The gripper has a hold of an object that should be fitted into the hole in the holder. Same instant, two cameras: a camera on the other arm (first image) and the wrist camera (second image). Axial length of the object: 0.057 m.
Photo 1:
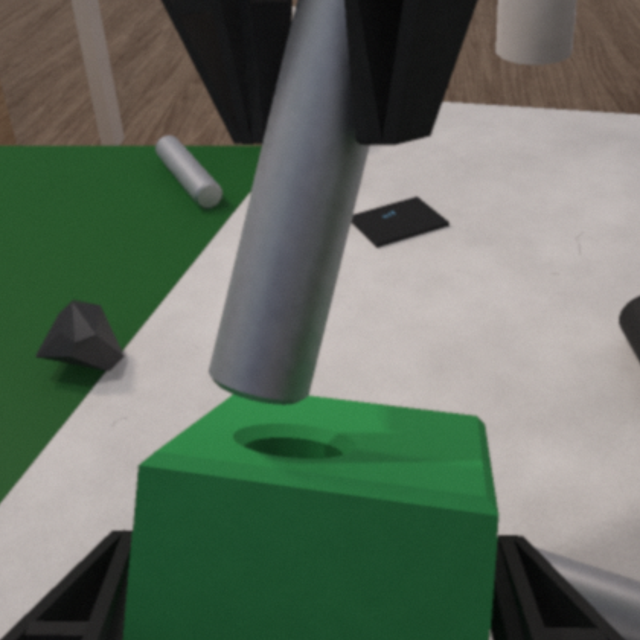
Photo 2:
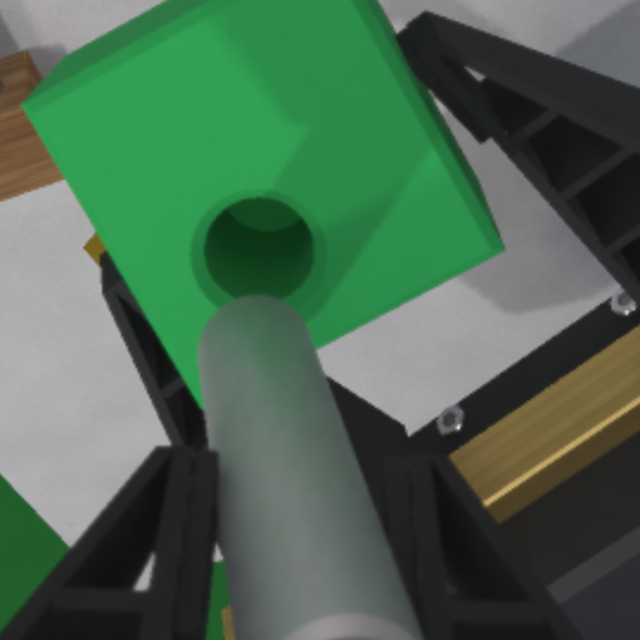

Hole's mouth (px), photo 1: (294, 439)
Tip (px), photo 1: (257, 389)
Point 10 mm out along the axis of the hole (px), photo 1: (301, 357)
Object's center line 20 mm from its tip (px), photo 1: (298, 218)
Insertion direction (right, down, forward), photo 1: [-0.08, 1.00, -0.02]
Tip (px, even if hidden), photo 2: (253, 347)
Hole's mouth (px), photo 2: (258, 255)
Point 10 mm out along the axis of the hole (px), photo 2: (253, 292)
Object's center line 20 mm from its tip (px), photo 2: (275, 435)
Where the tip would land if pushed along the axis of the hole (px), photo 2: (257, 319)
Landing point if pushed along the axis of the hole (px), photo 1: (252, 449)
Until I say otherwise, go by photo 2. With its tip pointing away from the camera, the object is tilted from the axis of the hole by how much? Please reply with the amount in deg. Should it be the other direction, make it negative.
+5
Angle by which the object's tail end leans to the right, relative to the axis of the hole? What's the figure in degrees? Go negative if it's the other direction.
+8
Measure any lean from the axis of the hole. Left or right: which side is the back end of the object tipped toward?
Right
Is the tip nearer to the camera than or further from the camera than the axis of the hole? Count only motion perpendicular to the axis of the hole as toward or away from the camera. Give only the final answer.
Further
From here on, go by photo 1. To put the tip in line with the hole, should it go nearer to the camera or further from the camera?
Further
